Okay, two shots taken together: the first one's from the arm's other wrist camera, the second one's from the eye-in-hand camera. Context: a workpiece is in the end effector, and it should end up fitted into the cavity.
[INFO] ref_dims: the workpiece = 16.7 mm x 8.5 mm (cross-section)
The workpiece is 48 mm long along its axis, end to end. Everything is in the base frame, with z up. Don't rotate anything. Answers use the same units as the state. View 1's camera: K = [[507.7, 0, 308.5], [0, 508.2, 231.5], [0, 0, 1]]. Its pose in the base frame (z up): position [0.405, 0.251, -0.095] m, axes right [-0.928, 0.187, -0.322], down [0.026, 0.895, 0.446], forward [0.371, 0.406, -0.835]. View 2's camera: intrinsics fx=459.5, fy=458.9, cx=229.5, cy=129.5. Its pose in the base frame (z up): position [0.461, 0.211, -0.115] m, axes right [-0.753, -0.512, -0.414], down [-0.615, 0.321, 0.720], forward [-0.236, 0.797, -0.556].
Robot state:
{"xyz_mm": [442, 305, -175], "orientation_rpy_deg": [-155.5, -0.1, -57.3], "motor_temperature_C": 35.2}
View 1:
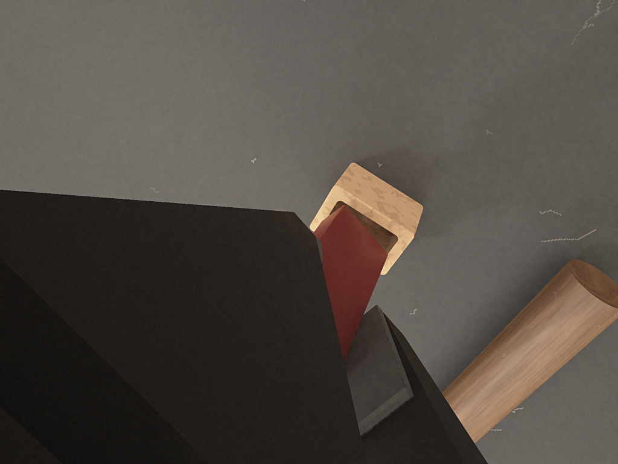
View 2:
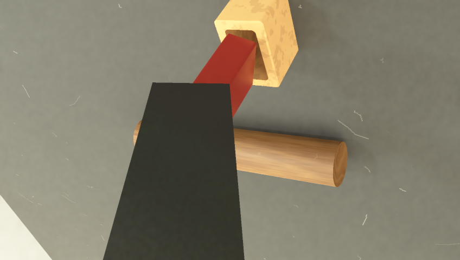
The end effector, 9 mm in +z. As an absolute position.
[442, 305, -166]
